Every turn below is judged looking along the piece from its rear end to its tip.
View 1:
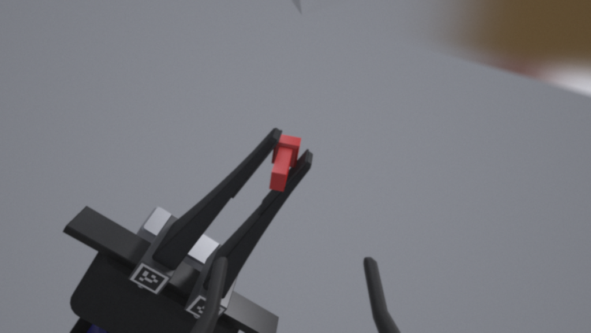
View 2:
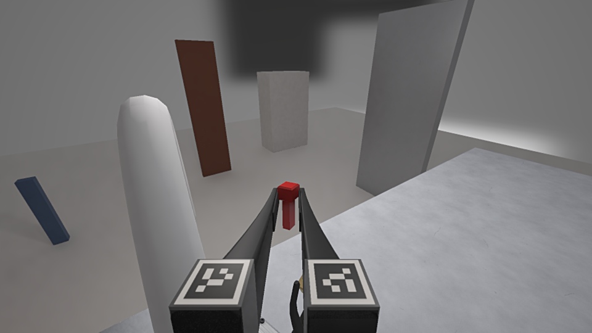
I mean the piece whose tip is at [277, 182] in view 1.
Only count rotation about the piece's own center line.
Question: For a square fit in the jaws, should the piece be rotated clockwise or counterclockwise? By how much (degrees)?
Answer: 27.5 degrees counterclockwise
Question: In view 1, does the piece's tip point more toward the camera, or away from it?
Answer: Toward
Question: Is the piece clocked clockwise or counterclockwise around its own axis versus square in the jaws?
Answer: Clockwise
